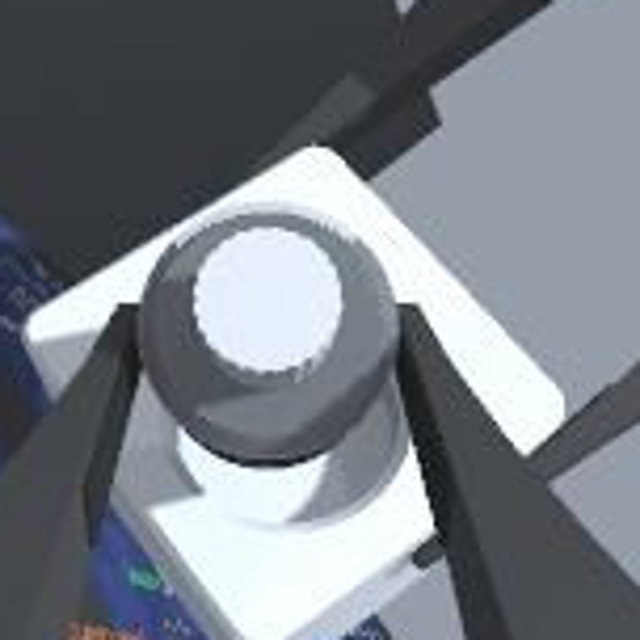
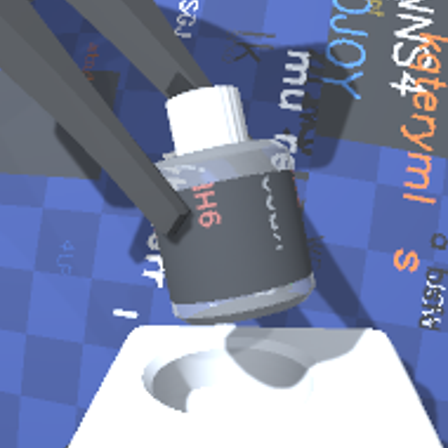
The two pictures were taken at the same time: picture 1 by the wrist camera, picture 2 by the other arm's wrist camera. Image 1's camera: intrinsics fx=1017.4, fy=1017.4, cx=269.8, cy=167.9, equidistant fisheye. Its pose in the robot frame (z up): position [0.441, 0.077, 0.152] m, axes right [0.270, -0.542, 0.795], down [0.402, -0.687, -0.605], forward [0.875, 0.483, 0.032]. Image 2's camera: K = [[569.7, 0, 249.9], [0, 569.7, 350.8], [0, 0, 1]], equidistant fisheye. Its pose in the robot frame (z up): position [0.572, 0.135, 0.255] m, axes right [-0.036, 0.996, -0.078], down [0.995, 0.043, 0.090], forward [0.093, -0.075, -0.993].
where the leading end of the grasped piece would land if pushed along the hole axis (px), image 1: (267, 403)
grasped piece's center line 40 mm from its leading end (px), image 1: (267, 306)

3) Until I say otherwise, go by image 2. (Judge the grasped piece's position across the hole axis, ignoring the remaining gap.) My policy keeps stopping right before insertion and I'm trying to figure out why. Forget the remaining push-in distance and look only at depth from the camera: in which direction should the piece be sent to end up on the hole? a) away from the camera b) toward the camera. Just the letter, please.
b

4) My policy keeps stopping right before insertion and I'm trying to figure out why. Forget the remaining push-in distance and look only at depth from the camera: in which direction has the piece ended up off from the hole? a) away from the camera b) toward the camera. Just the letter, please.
a

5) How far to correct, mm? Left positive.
2.7 mm
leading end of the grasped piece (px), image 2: (246, 307)
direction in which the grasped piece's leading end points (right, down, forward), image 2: [0.20, 0.95, 0.25]
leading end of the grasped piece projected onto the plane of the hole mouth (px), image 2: (246, 368)

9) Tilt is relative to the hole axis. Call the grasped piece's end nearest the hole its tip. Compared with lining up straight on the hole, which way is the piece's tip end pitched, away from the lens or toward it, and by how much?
Toward the lens, 10°

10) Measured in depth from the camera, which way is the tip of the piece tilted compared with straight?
Toward the camera
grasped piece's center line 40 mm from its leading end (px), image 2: (205, 113)
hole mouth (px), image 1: (287, 410)
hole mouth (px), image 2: (233, 372)
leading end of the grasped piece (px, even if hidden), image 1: (267, 366)
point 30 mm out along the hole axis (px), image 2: (232, 230)

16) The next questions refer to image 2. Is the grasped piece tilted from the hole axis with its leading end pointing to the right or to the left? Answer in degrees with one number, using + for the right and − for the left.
12

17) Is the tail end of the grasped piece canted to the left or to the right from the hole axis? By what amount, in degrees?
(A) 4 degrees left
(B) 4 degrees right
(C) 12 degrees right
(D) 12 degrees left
D
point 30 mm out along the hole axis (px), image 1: (291, 321)
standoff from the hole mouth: 13.7 mm
